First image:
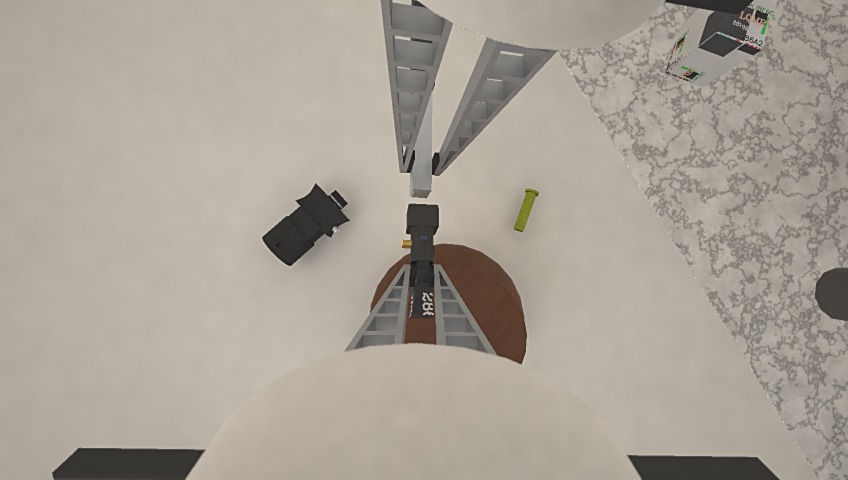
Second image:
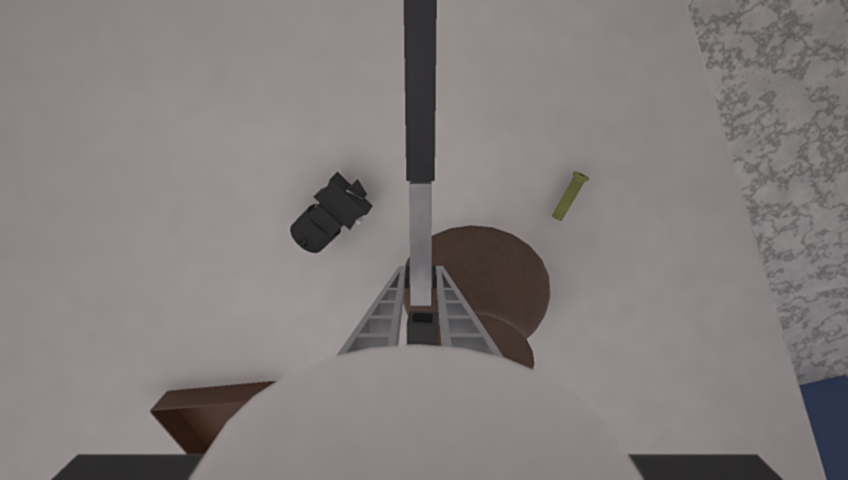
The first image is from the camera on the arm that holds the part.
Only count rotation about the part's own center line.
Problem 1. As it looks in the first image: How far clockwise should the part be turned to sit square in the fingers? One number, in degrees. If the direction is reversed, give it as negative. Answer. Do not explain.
-6
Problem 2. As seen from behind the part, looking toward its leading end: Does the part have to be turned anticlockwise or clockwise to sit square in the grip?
anticlockwise
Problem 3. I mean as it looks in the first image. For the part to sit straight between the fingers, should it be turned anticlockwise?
yes
